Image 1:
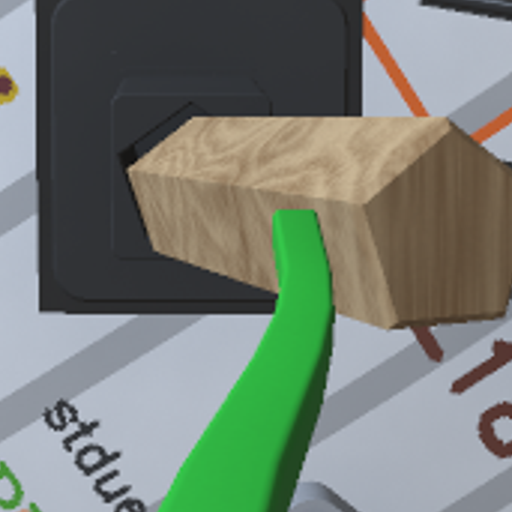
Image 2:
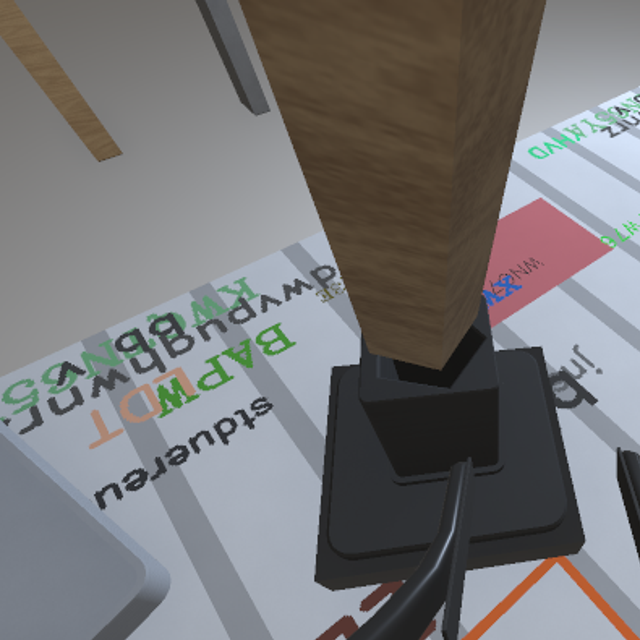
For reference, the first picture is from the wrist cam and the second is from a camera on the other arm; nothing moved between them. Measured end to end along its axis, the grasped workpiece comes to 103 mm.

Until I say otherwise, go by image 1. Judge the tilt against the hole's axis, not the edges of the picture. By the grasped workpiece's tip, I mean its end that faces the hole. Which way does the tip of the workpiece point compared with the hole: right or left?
Left
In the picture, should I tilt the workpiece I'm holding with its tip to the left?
No
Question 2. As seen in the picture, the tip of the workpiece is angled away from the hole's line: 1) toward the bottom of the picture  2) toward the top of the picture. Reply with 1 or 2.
1
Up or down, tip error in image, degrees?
Down 6°
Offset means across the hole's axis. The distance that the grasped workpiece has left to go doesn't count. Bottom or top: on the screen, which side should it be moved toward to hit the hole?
top
